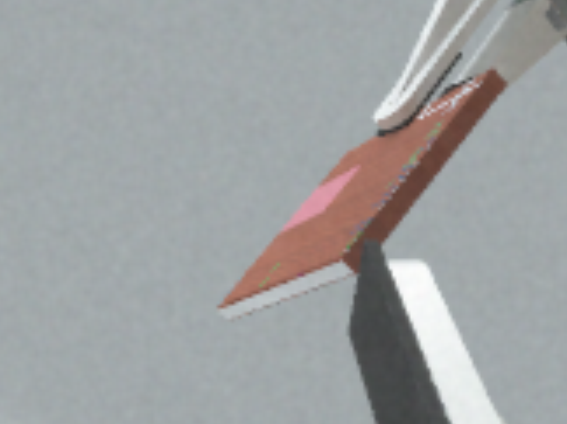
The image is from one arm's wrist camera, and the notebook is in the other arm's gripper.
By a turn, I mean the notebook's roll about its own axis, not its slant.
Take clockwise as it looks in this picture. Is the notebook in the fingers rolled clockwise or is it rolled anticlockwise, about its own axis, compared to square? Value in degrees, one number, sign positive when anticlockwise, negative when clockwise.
9

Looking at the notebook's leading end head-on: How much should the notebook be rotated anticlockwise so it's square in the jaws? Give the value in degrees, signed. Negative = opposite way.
-9
